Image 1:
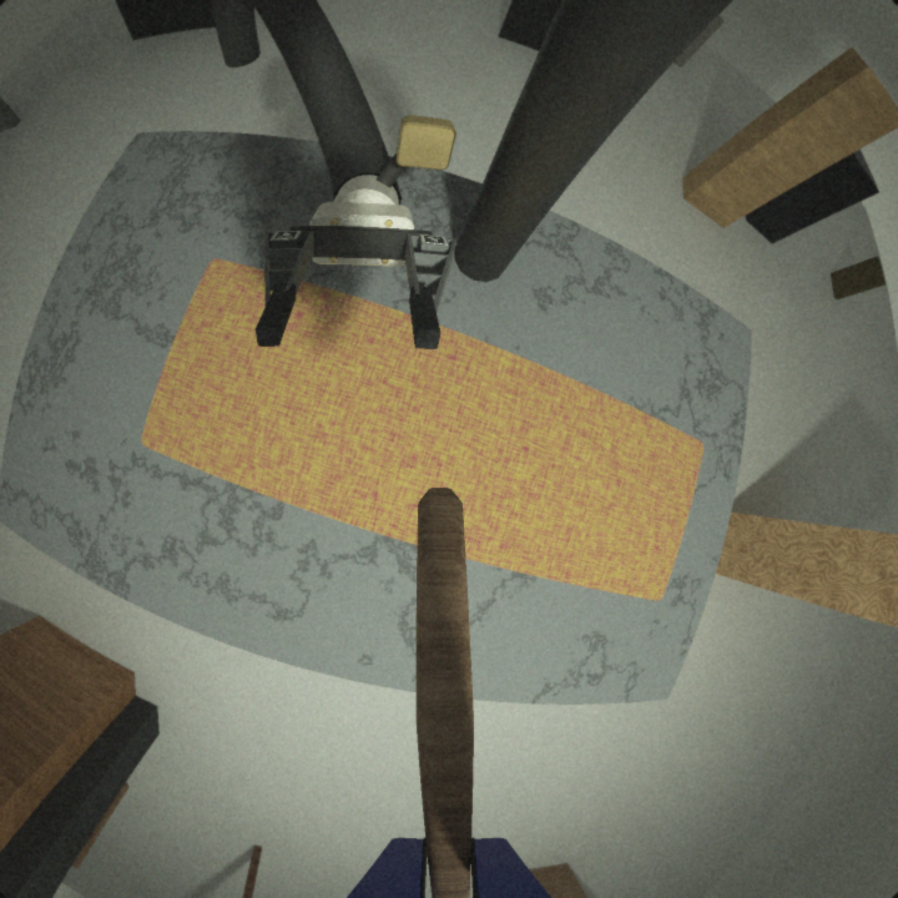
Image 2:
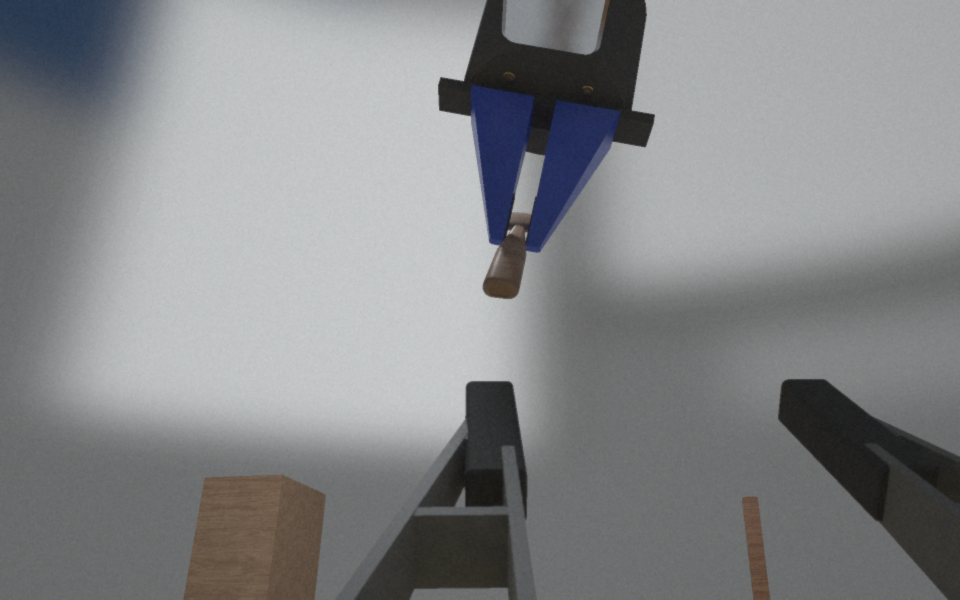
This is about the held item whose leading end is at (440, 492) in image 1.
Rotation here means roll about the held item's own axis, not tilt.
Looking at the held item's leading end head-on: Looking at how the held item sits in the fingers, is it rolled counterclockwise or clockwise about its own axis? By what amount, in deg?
Counterclockwise, 4°

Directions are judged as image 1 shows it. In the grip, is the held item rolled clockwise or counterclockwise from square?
Clockwise

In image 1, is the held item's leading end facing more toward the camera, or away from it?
Away
